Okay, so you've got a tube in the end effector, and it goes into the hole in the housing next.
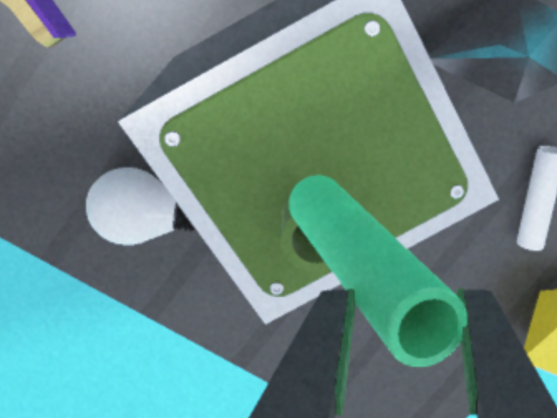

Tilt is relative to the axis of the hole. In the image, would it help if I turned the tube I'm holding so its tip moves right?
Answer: Yes

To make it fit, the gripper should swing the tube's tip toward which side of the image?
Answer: Right

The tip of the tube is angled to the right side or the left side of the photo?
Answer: It is angled to the left side.

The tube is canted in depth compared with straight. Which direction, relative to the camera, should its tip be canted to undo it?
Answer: Toward the camera

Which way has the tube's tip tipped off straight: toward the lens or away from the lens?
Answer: Away from the lens, by 3°.

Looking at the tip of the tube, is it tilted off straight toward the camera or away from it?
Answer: Away

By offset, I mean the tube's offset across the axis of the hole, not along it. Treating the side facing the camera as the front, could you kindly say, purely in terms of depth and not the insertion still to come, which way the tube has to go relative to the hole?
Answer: Toward the back

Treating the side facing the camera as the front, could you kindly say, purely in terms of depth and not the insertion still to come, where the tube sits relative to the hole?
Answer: In front of it

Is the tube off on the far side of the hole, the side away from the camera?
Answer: No
